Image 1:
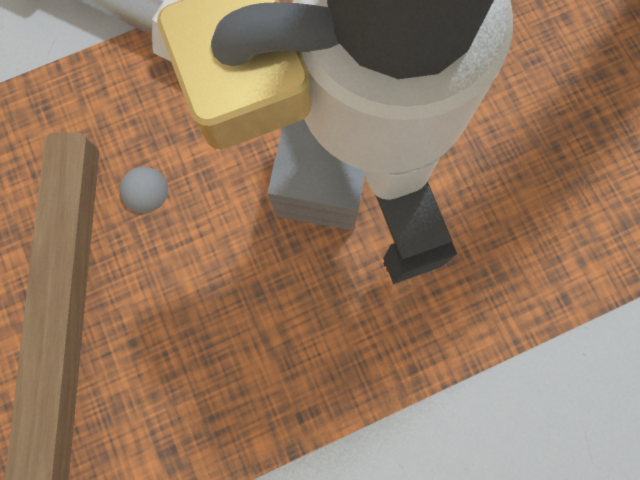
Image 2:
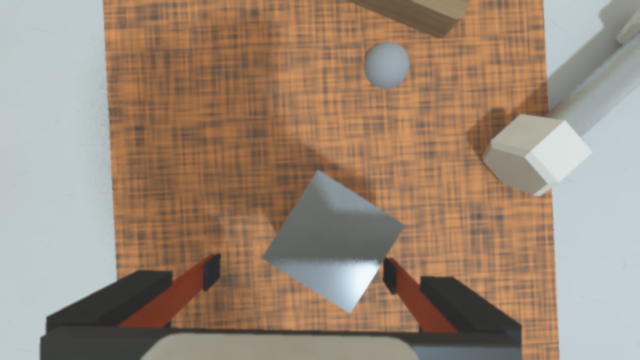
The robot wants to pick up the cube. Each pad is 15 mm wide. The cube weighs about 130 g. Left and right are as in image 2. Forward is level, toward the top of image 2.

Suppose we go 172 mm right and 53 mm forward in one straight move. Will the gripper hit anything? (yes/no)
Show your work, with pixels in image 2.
Path of the gripper's tip: (302, 267) to (578, 180)
Height above the table: 26 mm to 26 mm
After 33 mm, a finger hits the cube at (265, 253).
Answer: yes
